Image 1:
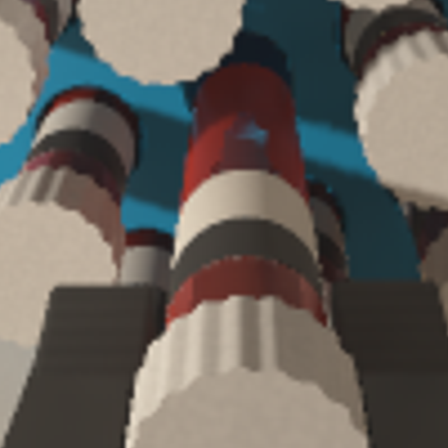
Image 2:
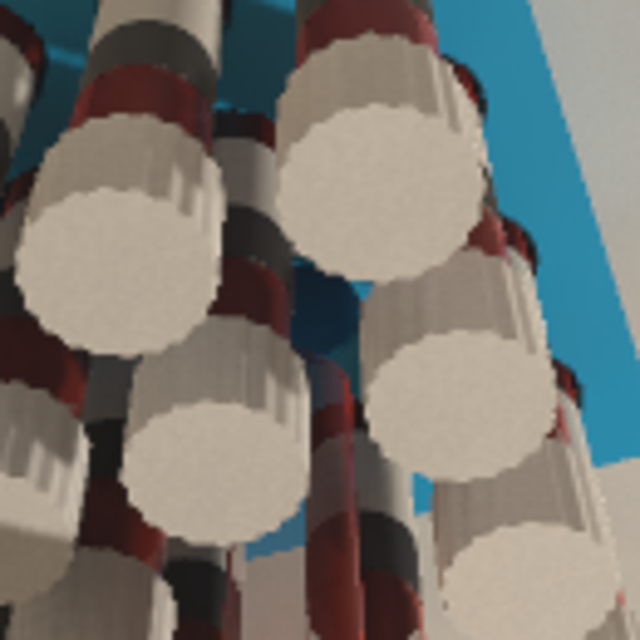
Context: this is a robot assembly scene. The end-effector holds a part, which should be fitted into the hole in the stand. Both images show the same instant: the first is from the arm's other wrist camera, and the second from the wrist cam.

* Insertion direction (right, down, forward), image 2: [0.00, -0.49, 0.87]
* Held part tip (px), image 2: (293, 389)
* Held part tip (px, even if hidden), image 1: (244, 111)
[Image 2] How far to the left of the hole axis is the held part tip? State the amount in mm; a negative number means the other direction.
1
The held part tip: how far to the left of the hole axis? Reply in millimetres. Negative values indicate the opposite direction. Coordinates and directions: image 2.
1
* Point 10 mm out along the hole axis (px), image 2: (298, 367)
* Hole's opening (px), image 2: (298, 314)
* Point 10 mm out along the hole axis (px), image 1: (238, 103)
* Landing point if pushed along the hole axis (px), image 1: (243, 85)
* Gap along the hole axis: 14 mm
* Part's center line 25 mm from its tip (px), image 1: (244, 171)
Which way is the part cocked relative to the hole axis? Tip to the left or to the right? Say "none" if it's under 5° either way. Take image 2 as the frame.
none
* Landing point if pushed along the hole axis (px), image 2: (293, 314)
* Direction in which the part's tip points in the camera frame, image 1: [-0.02, -0.30, 0.96]
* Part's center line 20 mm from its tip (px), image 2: (293, 517)
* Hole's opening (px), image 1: (238, 84)
